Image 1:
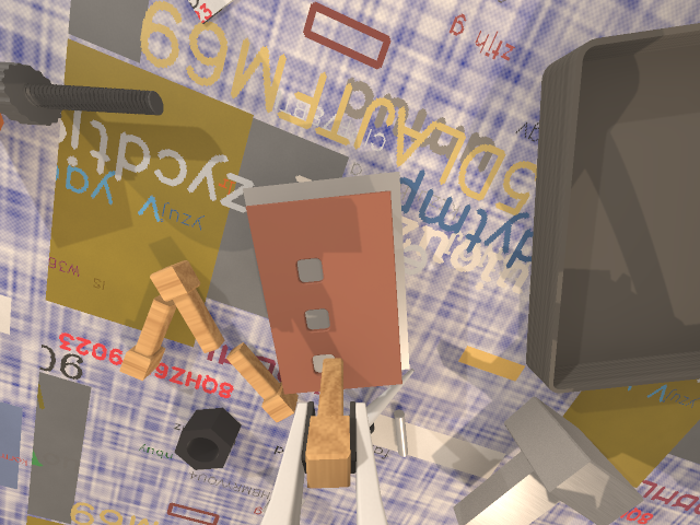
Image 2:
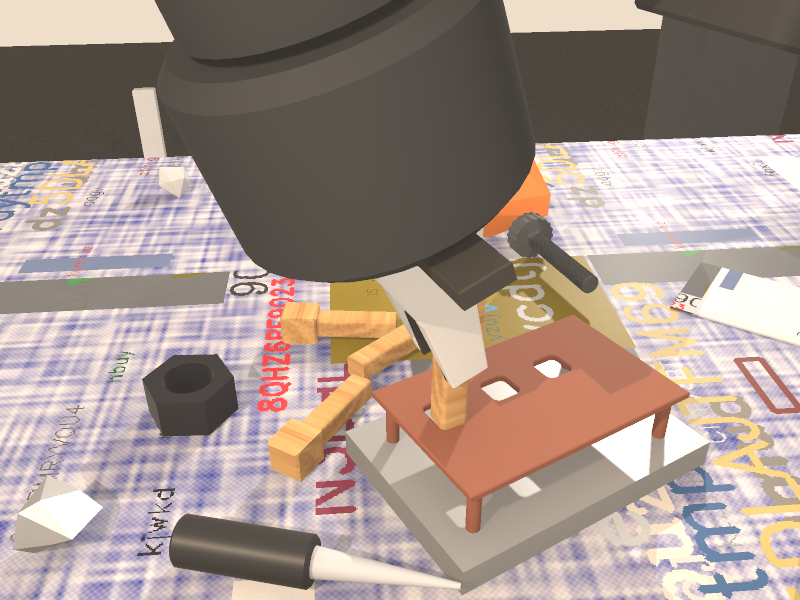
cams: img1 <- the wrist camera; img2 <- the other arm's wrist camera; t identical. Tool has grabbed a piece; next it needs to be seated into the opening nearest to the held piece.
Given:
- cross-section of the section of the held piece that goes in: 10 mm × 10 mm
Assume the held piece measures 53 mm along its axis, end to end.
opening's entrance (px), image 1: [324, 365]
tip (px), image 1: [333, 366]
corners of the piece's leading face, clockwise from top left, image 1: [322, 358], [343, 357], [343, 374], [323, 375]
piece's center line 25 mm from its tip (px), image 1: [331, 405]
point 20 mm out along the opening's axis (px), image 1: [319, 394]
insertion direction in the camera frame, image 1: [0.00, -0.28, 0.96]
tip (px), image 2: [448, 418]
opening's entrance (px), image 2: [443, 411]
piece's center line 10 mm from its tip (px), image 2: [449, 396]
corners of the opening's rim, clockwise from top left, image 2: [420, 407], [447, 396], [466, 414], [438, 425]
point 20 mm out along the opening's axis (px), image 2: [444, 365]
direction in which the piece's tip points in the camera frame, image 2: [-0.01, 0.84, 0.55]
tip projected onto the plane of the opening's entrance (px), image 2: [448, 419]
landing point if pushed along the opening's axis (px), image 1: [333, 366]
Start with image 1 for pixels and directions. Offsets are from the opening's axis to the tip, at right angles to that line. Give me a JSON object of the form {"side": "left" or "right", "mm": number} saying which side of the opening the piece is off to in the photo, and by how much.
{"side": "right", "mm": 4.6}
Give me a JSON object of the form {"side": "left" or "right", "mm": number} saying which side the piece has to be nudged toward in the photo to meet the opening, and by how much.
{"side": "left", "mm": 4.6}
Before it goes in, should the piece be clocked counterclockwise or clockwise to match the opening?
counterclockwise
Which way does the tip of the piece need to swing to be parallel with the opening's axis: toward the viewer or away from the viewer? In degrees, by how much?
0.3 degrees toward
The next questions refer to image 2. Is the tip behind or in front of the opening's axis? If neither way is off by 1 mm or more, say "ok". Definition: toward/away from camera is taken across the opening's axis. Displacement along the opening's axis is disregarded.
in front
